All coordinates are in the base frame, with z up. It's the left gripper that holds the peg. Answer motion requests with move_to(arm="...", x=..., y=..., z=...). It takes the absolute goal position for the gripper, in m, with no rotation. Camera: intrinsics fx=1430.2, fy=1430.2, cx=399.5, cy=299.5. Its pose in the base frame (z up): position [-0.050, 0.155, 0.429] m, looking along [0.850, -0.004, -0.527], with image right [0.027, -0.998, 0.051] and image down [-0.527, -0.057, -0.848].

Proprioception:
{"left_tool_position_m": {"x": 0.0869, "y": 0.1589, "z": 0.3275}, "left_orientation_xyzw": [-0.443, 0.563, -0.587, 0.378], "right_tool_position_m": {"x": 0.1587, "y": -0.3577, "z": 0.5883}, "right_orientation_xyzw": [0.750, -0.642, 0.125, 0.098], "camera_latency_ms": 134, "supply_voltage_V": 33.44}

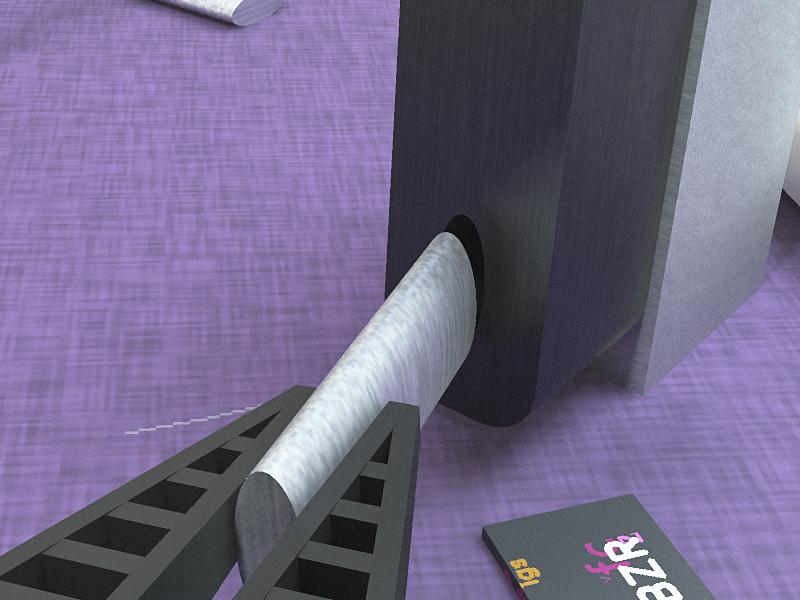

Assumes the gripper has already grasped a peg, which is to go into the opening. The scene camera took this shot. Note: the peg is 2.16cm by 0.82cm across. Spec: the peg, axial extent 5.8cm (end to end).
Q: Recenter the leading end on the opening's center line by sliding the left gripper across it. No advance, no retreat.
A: move_to(arm="left", x=0.0879, y=0.1604, z=0.3275)
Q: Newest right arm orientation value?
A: [0.750, -0.642, 0.125, 0.098]
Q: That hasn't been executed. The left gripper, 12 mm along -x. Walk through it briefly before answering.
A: Now at {"x": 0.0869, "y": 0.1589, "z": 0.3275}
Move by {"x": -0.0120, "y": 0.0000, "z": 0.0000}
x: 0.0869 - 0.0120 = 0.0749
y: 0.1589 + 0.0000 = 0.1589
z: 0.3275 + 0.0000 = 0.3275
Answer: move_to(arm="left", x=0.0749, y=0.1589, z=0.3275)
